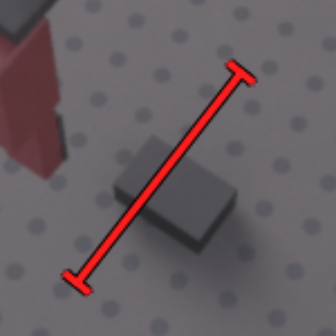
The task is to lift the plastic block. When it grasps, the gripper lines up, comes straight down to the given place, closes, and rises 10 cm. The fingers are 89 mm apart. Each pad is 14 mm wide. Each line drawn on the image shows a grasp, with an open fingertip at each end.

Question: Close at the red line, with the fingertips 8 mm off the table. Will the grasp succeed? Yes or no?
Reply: Yes
